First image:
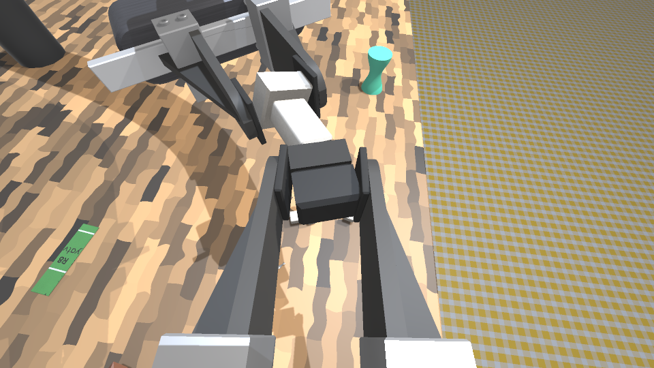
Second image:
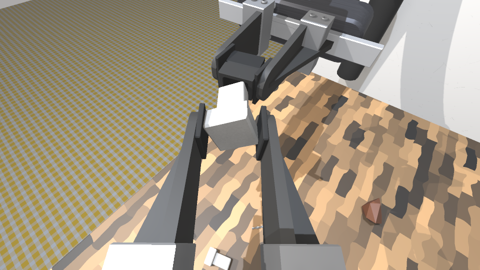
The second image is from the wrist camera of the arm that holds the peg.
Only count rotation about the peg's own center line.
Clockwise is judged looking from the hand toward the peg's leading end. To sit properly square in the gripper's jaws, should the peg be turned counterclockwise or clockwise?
clockwise

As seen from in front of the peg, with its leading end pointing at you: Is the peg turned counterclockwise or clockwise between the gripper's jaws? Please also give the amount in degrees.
clockwise, 21 degrees
